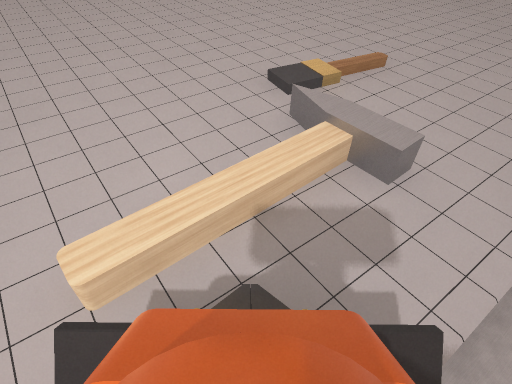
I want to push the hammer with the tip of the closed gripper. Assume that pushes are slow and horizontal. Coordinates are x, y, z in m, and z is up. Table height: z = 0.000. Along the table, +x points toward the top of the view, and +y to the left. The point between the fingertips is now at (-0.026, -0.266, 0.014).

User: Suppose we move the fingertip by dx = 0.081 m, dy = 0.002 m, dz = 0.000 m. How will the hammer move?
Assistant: It slides, and turns clockwise by about 10° (seen from above).

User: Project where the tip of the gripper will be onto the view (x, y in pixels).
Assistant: (248, 185)

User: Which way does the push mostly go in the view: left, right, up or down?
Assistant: up
